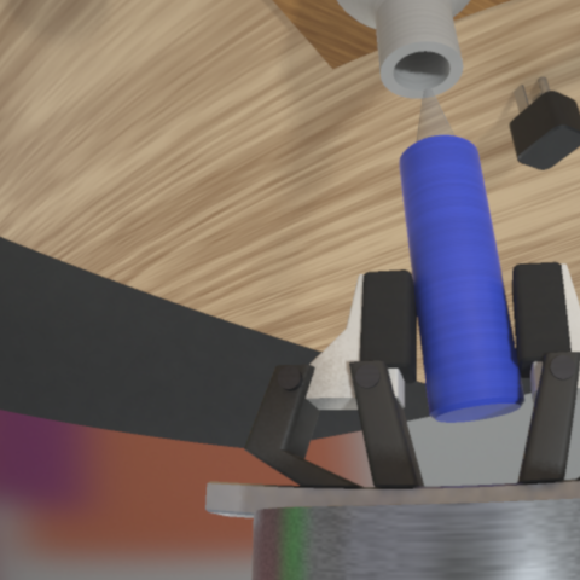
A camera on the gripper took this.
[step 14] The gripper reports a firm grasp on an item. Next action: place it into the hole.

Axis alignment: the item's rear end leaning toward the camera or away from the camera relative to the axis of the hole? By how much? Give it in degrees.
0°
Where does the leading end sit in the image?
(428, 91)
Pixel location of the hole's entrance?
(421, 71)
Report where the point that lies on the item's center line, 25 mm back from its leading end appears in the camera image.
(440, 171)
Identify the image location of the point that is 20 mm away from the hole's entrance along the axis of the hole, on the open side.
(431, 130)
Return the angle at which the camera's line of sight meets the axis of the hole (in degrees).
46°
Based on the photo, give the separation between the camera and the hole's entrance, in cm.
15.4 cm
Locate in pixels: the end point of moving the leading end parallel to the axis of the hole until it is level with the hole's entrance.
(425, 74)
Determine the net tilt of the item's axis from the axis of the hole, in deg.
0°
